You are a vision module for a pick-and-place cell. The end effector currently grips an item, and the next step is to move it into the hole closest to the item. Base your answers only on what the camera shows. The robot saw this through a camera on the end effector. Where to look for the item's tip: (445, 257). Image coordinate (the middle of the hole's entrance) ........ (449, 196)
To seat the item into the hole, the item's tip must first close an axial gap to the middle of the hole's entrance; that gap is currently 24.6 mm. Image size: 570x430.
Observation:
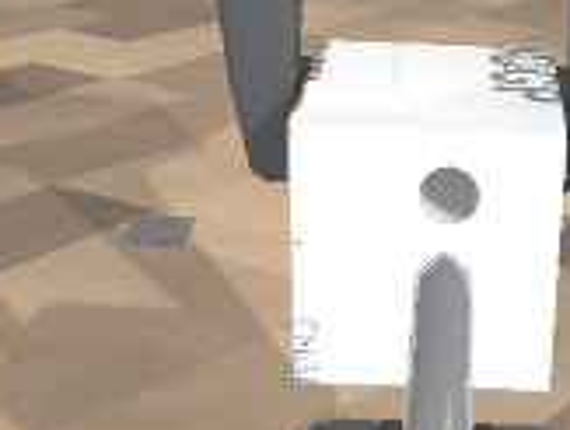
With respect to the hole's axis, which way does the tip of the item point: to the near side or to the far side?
near side
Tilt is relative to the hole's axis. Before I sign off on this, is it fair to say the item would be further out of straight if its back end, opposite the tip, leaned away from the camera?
Yes
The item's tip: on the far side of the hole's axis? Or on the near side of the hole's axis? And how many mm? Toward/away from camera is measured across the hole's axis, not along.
far side, 0.3 mm
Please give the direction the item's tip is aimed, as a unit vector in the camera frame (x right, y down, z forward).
[0.01, -0.61, 0.79]
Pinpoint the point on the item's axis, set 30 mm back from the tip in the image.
(439, 384)
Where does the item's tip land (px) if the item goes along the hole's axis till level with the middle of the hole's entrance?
(448, 198)
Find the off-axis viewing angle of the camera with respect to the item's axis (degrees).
31 degrees
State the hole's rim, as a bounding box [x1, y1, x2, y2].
[418, 166, 479, 225]
